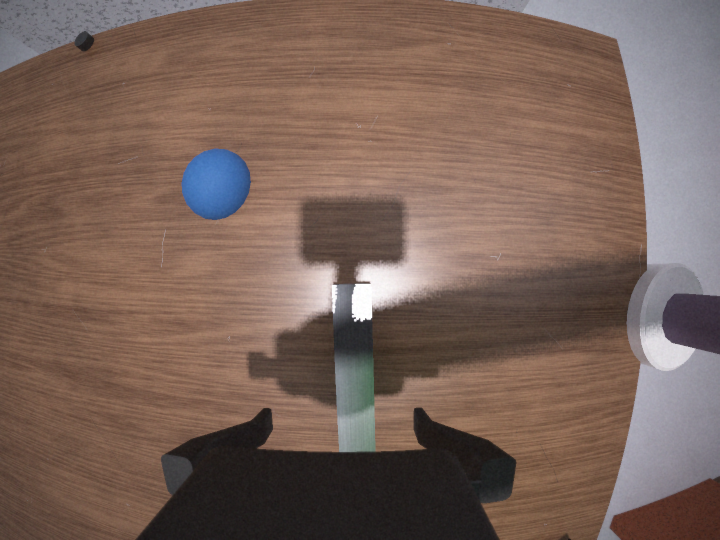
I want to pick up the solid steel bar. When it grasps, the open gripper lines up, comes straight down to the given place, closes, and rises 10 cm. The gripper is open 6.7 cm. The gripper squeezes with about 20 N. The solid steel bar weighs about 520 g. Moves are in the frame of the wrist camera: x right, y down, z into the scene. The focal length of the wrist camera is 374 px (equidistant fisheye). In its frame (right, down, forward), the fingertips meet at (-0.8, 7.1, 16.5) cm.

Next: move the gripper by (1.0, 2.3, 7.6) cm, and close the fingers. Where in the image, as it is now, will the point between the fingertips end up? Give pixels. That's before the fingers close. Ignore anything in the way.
(362, 408)

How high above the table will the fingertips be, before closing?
0.5 cm

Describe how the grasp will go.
It's held firmly, and lifts cleanly.
